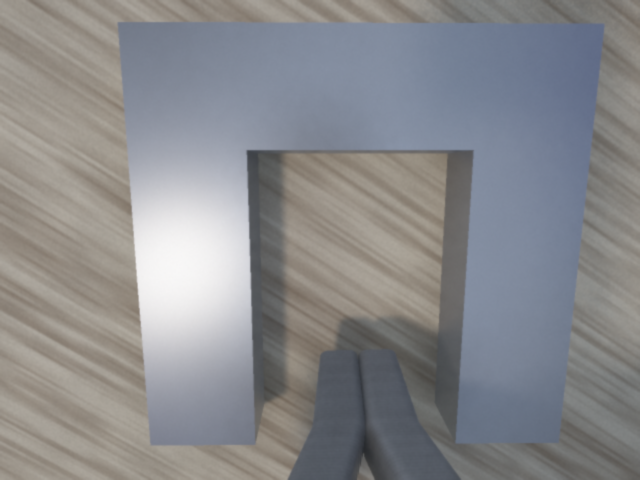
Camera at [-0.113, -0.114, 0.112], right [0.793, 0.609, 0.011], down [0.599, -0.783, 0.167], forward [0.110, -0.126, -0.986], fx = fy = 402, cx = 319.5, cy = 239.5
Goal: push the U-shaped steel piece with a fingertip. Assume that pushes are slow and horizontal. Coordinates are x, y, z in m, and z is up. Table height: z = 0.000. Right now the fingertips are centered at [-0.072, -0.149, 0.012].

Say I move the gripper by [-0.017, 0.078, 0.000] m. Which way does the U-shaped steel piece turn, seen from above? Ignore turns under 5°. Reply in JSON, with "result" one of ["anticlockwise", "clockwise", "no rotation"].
{"result": "anticlockwise"}
